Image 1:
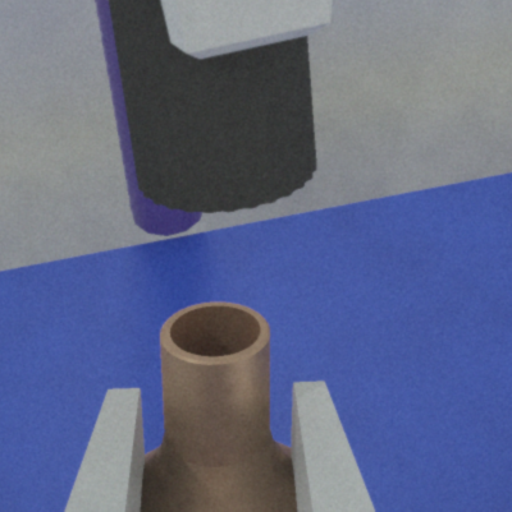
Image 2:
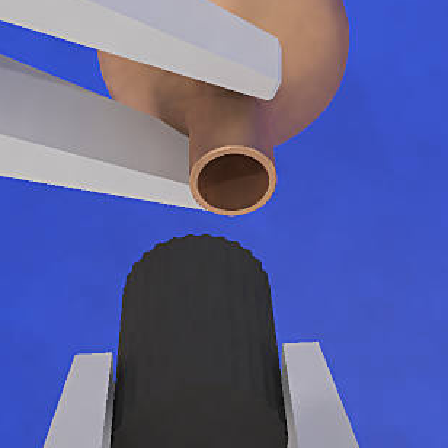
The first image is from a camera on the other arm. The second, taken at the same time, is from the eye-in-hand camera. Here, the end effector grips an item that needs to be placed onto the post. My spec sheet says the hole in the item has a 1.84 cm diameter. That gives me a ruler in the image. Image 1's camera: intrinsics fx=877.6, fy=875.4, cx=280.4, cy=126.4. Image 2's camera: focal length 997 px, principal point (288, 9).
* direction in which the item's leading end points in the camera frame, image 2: [-0.10, -0.39, 0.91]

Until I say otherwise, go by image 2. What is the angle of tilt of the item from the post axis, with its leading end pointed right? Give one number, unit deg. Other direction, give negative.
0

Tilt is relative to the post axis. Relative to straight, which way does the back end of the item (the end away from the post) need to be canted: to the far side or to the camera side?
Far side

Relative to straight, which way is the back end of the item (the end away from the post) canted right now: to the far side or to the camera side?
Camera side
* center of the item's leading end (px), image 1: (227, 170)

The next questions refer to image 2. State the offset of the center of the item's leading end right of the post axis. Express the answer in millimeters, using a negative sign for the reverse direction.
-7
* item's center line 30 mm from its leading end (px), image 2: (199, 439)
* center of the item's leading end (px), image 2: (197, 294)
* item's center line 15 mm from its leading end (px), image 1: (215, 64)
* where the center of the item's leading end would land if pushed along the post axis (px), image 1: (230, 355)
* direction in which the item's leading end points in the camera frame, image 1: [0.08, 0.92, 0.38]
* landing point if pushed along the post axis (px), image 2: (195, 181)
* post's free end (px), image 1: (215, 330)

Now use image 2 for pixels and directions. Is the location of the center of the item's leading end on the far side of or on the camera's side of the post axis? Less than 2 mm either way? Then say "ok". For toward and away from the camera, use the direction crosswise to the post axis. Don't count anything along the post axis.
ok

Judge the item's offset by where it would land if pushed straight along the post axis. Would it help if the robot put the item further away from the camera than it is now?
Yes
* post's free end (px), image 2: (233, 182)
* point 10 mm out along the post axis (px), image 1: (214, 272)

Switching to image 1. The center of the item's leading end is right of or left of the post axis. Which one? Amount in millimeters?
right, 2 mm

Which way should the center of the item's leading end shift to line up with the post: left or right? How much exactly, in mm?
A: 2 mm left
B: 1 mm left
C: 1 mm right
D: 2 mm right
A
